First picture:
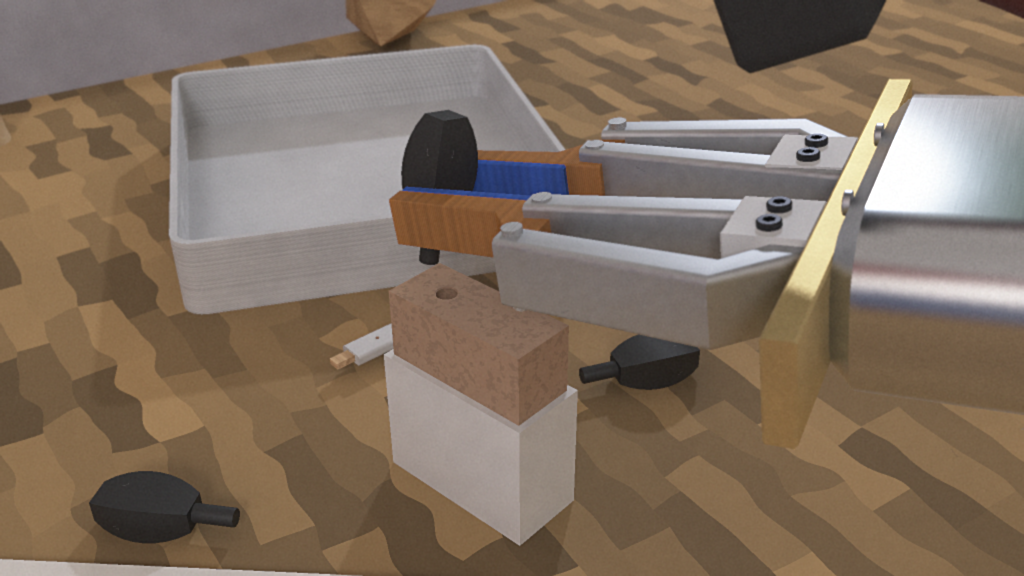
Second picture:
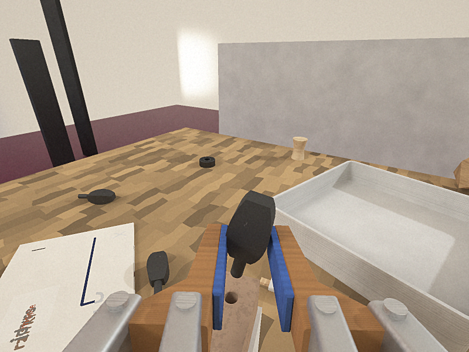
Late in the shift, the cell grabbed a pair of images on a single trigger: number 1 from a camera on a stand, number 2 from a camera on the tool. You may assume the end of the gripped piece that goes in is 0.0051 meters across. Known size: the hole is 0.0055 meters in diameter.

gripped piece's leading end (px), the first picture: (428, 261)
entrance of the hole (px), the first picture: (446, 293)
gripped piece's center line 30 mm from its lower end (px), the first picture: (442, 148)
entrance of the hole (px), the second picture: (231, 297)
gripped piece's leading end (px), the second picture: (236, 273)
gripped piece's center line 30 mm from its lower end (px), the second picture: (253, 217)
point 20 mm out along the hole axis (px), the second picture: (231, 260)
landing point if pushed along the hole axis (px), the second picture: (236, 284)
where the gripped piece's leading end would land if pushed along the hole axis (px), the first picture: (430, 284)
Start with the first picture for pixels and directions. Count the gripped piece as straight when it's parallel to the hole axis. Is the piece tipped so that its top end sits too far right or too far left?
right
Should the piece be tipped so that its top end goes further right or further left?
left
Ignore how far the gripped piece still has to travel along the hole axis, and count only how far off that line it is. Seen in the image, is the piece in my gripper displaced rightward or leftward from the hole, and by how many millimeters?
Leftward, 4 mm
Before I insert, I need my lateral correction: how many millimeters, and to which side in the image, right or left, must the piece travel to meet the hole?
4 mm, right
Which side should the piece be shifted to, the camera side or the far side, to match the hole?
The camera side, 5 mm.
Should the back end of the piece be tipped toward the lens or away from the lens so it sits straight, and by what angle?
Toward the lens, 7°
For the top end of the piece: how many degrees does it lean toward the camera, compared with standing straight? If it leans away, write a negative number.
-7°
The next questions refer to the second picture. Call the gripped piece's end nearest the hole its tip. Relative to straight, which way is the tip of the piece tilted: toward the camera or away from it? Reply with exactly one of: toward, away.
away
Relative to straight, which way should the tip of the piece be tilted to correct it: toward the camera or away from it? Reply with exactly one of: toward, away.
toward
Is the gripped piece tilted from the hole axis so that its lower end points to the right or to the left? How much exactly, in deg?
left, 11°
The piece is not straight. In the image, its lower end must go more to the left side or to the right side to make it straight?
right
